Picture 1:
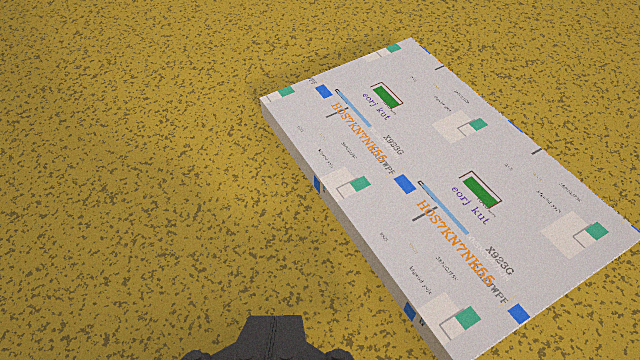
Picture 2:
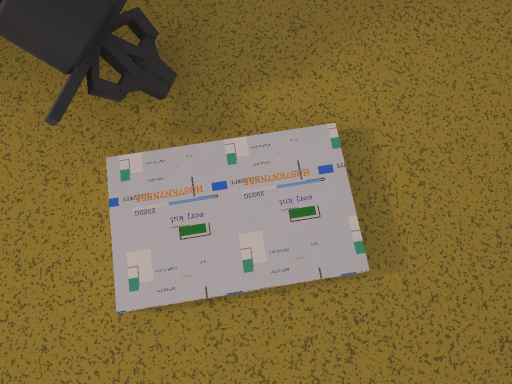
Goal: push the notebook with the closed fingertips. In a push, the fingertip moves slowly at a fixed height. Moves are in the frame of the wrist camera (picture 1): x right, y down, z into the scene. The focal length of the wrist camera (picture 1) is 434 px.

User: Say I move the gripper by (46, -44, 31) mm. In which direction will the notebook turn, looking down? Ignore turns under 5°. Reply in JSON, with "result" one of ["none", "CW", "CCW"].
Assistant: {"result": "none"}

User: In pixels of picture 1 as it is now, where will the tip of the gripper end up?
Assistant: (391, 199)

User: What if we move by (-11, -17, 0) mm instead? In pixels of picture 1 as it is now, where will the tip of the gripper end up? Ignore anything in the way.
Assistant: (243, 278)
